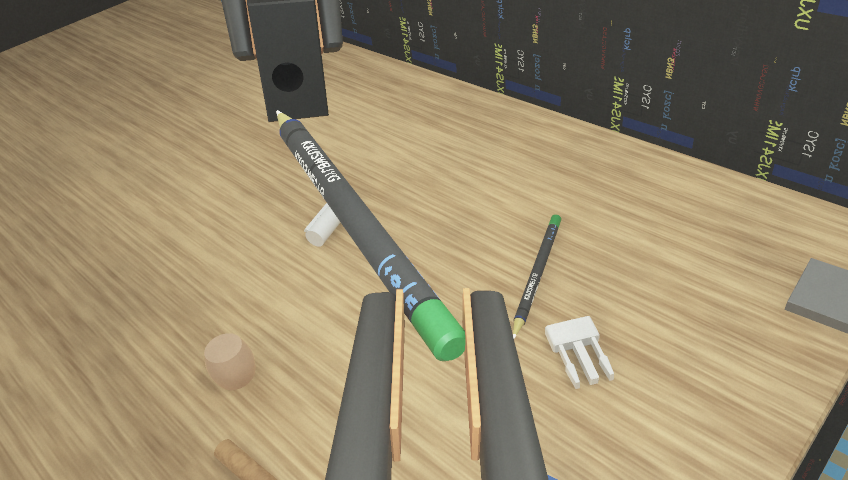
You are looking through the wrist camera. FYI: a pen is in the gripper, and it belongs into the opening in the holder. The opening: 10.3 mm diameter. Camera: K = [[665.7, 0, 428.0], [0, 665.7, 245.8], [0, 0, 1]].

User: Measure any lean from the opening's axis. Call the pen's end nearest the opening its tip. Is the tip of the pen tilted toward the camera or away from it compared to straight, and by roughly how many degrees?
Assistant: Away from the camera, 2°
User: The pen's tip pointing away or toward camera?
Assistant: away
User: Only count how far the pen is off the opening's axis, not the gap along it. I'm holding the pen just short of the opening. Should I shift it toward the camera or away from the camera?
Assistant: I should shift it toward the camera.
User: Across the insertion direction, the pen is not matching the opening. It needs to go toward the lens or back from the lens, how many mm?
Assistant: Toward the lens, 7 mm.
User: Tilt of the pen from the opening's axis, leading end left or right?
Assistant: Left
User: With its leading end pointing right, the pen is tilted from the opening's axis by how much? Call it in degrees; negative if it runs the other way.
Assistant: -14
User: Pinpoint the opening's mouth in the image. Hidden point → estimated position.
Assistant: [287, 77]
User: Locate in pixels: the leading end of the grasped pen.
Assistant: [277, 111]
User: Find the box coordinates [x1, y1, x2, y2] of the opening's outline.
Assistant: [272, 62, 303, 91]
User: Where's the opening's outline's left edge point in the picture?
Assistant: [272, 78]
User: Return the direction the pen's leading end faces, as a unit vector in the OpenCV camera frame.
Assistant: [-0.45, -0.52, 0.73]
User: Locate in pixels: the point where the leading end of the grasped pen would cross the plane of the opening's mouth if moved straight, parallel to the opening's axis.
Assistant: [276, 98]
